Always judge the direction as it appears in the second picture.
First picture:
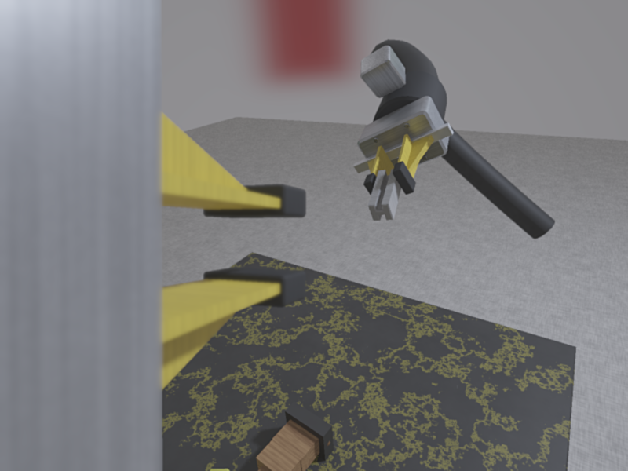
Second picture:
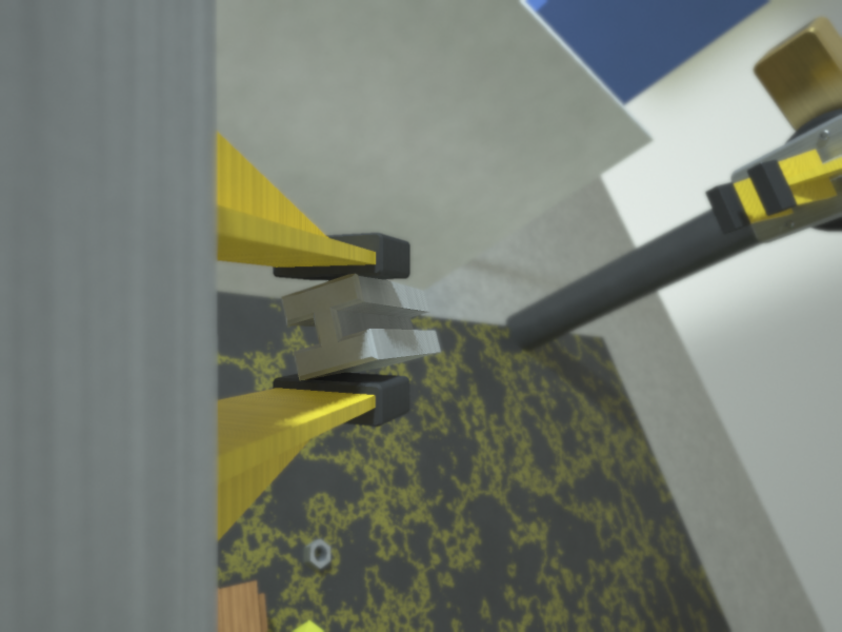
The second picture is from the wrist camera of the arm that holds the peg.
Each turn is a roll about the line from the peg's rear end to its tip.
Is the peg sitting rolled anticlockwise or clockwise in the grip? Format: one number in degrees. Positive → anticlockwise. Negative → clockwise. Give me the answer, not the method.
16

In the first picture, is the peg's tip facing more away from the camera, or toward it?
toward
